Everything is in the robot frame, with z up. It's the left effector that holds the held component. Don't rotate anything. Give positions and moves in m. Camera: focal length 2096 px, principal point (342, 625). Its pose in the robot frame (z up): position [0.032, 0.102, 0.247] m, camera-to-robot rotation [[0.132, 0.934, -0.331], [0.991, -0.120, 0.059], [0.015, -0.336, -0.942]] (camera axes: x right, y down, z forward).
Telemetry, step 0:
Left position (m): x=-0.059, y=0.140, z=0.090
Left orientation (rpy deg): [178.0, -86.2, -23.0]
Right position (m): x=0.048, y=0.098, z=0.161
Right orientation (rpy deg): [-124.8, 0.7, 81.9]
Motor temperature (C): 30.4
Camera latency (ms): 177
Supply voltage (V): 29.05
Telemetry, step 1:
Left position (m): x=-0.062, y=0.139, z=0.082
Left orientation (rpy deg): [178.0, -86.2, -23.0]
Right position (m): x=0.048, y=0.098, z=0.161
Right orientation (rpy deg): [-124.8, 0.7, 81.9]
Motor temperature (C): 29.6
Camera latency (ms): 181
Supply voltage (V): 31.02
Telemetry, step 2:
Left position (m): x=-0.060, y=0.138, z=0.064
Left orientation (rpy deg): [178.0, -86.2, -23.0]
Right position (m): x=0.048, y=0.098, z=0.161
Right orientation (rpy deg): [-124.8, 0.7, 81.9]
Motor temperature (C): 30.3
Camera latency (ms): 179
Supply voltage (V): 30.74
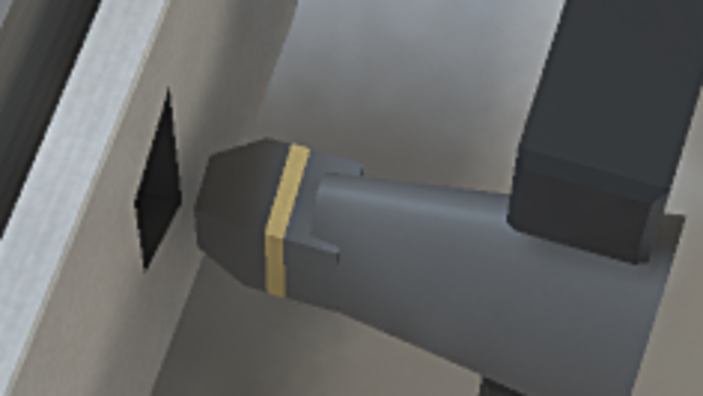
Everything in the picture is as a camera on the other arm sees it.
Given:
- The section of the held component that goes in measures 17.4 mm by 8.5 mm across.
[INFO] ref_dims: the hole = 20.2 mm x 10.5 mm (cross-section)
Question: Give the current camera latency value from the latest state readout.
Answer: 179 ms
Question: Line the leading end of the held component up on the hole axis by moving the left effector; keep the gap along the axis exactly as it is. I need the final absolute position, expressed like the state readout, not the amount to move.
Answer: x=-0.055, y=0.135, z=0.075
